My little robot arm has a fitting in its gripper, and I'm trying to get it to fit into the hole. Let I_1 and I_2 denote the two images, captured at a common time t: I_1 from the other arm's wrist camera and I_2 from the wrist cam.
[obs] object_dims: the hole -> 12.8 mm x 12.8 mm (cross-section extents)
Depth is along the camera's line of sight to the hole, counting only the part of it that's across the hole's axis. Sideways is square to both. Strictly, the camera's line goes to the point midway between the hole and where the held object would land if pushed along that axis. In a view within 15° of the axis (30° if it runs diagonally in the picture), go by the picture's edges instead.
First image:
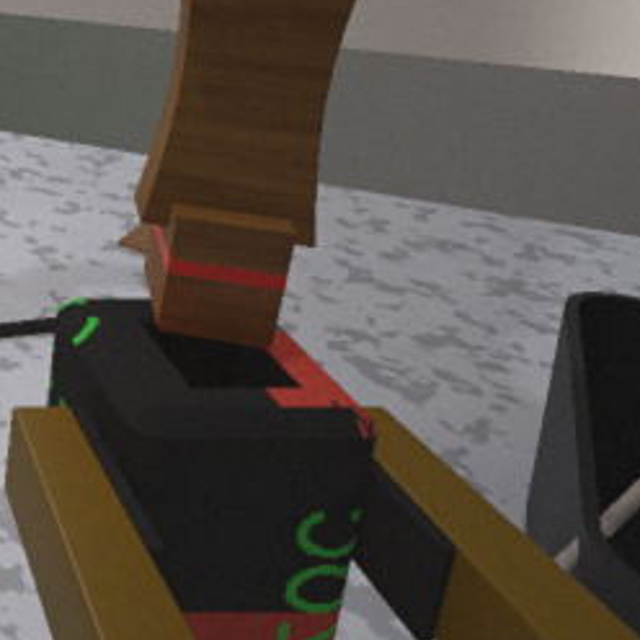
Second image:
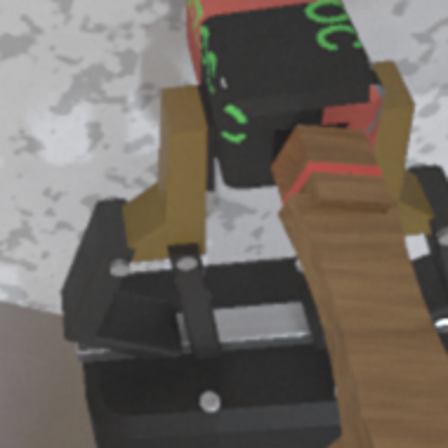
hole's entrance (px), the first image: [218, 351]
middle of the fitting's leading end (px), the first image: [203, 309]
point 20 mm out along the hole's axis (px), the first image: [242, 198]
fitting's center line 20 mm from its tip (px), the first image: [230, 165]
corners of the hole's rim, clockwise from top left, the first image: [141, 319], [242, 319], [305, 385], [192, 385]
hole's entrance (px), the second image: [309, 150]
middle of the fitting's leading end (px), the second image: [315, 147]
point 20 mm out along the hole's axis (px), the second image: [342, 241]
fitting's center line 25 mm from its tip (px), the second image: [359, 273]
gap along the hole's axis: 2.8 mm
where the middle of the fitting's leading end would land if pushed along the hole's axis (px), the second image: [311, 135]
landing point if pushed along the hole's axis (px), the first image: [200, 329]
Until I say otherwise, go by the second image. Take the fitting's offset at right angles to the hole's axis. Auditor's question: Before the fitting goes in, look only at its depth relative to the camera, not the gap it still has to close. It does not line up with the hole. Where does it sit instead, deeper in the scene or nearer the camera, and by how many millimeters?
Nearer the camera, 4.1 mm
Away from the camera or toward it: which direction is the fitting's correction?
Away from the camera.
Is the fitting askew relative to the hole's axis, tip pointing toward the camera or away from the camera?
toward
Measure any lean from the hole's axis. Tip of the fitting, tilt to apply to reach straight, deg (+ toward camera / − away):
-3°
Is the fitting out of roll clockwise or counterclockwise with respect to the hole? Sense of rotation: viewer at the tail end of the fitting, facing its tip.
clockwise
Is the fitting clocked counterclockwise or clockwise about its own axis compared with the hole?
clockwise
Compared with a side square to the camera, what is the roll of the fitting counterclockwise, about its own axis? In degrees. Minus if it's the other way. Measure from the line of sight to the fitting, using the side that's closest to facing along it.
-33
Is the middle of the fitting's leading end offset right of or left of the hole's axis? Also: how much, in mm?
1.2 mm right
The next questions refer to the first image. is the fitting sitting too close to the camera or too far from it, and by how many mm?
too far from the camera, 3.6 mm
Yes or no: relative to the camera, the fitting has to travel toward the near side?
Yes
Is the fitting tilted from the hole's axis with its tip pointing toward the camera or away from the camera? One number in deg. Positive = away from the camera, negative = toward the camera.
3
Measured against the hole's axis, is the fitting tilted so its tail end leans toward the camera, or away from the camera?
toward
